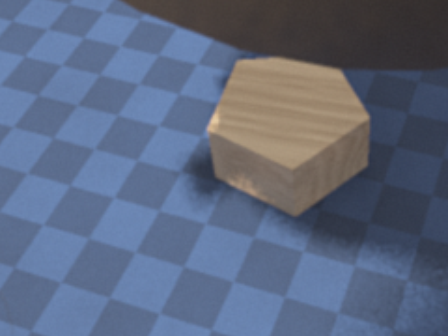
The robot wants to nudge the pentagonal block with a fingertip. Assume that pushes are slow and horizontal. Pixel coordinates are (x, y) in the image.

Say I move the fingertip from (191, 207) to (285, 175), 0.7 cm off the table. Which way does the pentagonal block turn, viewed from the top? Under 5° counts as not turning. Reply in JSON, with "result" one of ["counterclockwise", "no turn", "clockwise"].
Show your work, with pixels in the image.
In the image, it goes mostly right.
The center of mass is at (288, 128). Projected to the push's height, it's at (289, 136).
The push's line passes below the center of mass.
Pushing right, below the center of mass, turns it counterclockwise.
Answer: {"result": "counterclockwise"}
